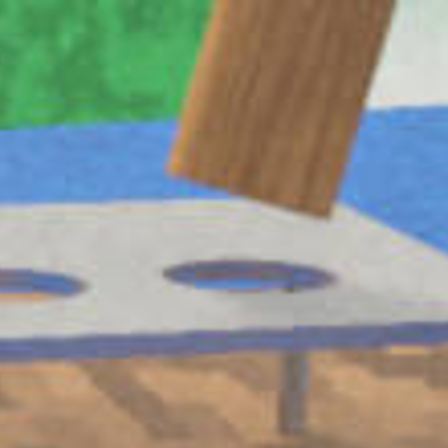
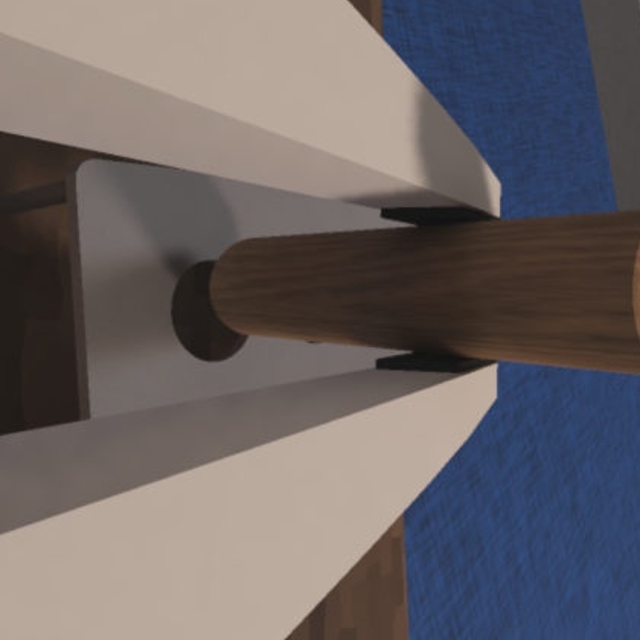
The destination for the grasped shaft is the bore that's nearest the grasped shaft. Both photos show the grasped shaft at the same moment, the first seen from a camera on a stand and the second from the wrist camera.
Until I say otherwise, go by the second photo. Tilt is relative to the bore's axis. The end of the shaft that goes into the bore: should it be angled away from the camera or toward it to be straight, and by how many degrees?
Toward the camera, 17°
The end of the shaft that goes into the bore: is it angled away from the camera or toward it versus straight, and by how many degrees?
Away from the camera, 17°
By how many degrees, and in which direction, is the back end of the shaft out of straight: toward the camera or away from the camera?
17°, toward the camera
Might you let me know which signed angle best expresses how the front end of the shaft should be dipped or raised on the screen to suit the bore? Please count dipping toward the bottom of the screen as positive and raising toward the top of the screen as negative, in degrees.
+5°
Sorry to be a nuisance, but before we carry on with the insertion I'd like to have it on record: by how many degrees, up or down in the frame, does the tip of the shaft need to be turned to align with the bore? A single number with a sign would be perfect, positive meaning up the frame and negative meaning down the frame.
-5°
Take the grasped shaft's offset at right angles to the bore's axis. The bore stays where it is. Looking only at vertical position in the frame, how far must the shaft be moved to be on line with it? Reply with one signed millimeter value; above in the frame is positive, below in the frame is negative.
-4.7 mm
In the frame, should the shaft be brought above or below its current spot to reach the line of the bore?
Below
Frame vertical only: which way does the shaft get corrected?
Toward the bottom
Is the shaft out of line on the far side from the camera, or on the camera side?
On the far side from the camera, 2.9 mm.
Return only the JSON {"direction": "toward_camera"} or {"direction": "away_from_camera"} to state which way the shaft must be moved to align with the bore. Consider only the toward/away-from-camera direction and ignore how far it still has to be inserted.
{"direction": "toward_camera"}
